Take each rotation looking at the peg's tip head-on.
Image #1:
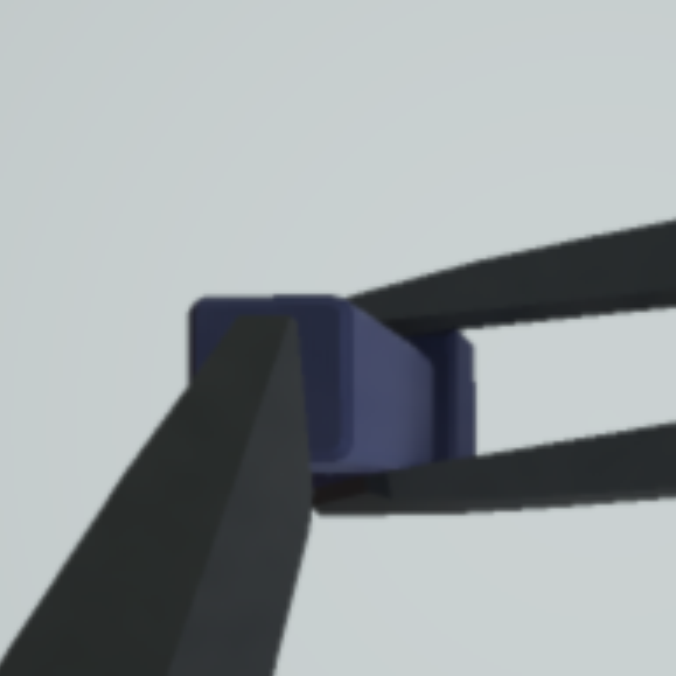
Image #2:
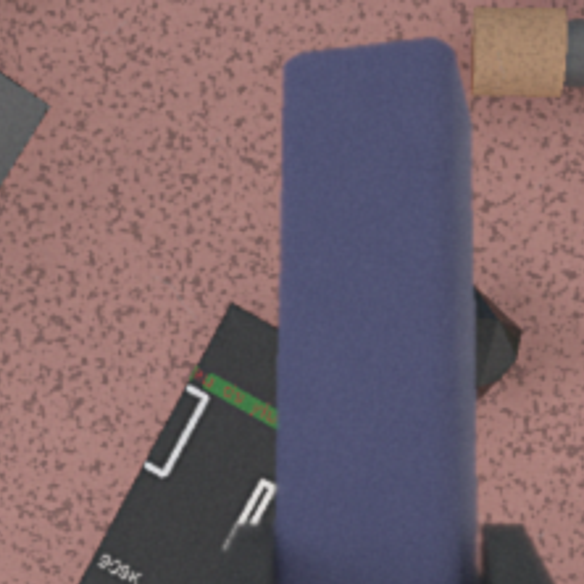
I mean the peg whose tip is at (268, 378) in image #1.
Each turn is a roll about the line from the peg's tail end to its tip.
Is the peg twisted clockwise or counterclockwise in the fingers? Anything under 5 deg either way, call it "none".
clockwise

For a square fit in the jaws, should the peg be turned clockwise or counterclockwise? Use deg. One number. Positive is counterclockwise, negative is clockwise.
11
